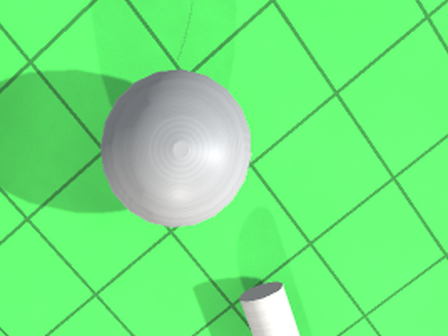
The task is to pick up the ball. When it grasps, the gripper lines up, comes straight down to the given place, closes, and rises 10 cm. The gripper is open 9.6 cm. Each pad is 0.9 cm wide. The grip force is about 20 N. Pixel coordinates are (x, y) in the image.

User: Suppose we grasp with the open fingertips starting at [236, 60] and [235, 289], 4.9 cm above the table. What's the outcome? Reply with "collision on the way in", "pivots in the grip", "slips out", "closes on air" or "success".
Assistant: slips out
